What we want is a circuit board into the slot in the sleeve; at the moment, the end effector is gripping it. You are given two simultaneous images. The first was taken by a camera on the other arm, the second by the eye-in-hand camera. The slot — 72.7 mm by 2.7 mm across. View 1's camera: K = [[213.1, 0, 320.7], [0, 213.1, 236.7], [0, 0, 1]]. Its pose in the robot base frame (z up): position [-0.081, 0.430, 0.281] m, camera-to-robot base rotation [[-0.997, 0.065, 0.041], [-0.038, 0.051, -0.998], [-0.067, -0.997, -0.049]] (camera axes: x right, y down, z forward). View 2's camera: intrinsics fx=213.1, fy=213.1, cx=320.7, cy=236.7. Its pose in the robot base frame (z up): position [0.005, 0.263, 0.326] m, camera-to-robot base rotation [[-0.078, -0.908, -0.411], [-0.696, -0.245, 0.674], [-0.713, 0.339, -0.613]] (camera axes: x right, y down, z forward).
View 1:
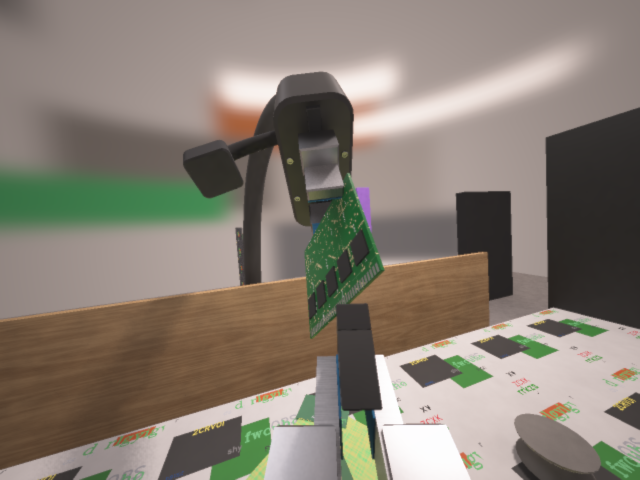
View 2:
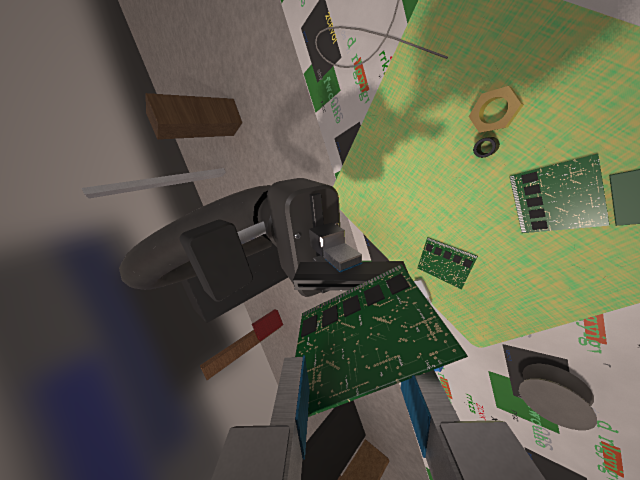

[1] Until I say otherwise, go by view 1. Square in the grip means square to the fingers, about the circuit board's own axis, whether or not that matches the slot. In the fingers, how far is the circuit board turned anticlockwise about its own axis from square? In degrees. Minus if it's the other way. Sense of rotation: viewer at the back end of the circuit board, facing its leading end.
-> 27

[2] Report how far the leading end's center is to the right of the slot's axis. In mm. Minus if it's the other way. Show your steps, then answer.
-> Leading end at [338, 312], slot at [347, 333]
Gap along the axis ≈ 8.8 mm
Pushed straight in, it lands at [340, 333]
Its miss has a component of 7.0 px to the left
Scale that way ≈ 2.29 px/mm
Offset = 7.0 / 2.29 = 3.1 mm
So: -3.1

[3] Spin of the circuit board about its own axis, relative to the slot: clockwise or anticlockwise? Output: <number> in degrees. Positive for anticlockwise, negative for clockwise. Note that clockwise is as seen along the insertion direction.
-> 27

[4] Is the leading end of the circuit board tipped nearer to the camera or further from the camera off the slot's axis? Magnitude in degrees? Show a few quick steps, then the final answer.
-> Leading end at [338, 312]
50 mm back along its center line: [325, 234]
If it were straight, that would be at [333, 227]
The difference has a component of 5.1 px further from the camera
At about 1.0 px/mm, that's 5.1 / 1.0 = 5.1 mm
Its back end leans asin(5.1 / 50) = 6° that way, so its leading end points nearer to the camera
So: 6° nearer
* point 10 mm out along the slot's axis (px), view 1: [345, 309]
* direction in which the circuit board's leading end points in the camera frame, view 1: [0.11, 0.74, -0.67]
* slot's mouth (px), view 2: [350, 285]
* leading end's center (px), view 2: [349, 290]
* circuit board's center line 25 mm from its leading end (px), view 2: [354, 317]
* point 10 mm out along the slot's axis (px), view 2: [350, 295]
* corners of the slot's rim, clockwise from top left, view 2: [298, 283], [405, 284], [405, 287], [298, 286]
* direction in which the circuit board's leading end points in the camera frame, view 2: [0.03, -0.33, 0.94]
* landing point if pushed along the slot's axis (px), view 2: [349, 282]
